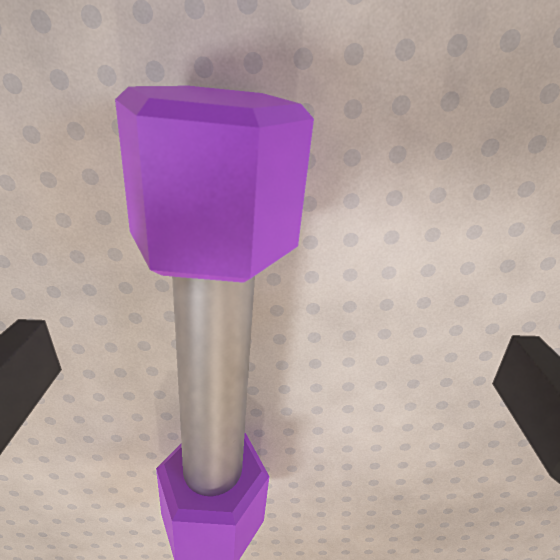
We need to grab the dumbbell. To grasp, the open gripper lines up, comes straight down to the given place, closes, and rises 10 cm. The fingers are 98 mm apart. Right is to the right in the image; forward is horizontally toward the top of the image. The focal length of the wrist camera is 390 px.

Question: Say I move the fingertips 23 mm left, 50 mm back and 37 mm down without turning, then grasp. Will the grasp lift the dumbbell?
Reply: Yes.
